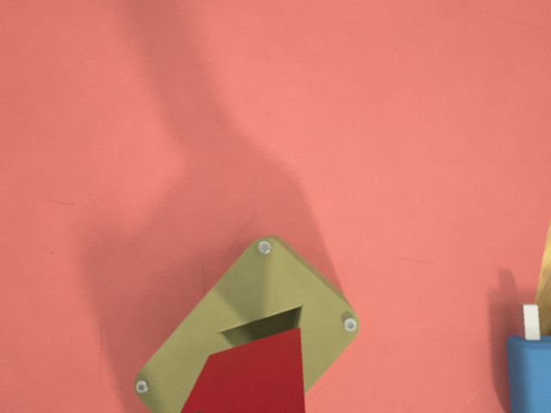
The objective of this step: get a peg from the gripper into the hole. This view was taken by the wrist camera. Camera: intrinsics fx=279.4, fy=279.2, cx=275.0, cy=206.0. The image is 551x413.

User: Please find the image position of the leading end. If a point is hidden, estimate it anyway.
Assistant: [263, 365]

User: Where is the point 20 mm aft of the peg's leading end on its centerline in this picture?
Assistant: [257, 404]

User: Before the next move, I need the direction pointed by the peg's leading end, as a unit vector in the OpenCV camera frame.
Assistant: [0.06, -0.06, 1.00]

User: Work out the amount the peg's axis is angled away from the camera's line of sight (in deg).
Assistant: 33°

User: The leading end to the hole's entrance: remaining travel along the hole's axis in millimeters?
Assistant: 14 mm

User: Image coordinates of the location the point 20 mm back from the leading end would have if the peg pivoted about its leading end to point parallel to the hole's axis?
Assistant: [256, 397]

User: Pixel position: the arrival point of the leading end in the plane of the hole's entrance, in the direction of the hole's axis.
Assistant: [267, 349]

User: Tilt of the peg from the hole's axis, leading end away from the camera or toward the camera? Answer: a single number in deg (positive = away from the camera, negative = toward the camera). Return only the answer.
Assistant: -6

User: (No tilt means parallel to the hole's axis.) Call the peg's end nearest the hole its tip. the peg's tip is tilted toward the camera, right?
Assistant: yes

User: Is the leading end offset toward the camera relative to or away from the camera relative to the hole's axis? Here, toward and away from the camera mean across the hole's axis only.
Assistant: Away
